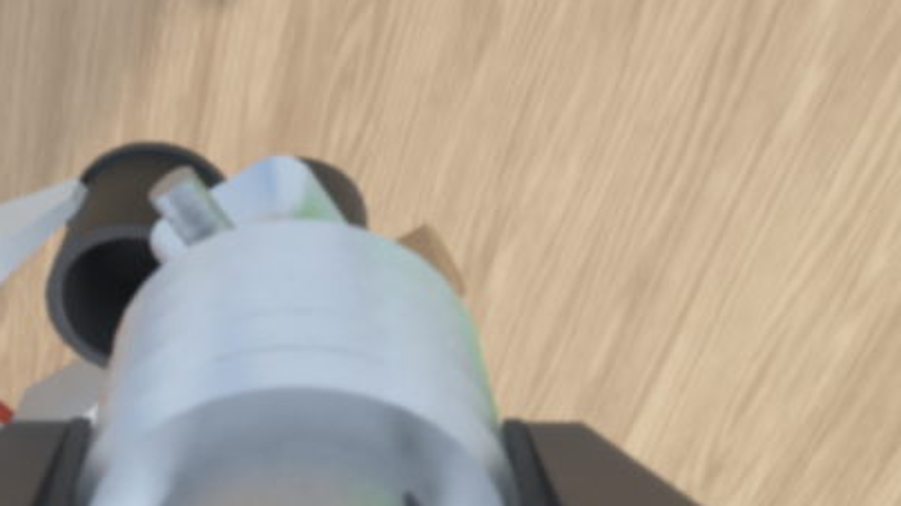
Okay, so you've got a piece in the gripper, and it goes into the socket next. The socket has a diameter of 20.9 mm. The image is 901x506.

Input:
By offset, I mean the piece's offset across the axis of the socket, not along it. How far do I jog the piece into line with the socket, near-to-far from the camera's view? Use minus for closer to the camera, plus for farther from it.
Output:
+17.5 mm

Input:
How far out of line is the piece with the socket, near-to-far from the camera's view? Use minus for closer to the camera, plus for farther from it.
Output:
-17.5 mm

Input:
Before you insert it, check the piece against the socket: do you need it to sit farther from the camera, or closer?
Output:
Farther

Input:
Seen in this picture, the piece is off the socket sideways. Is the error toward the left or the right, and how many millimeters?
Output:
Toward the right, 20.8 mm

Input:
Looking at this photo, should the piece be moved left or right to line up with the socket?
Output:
It should be moved left.
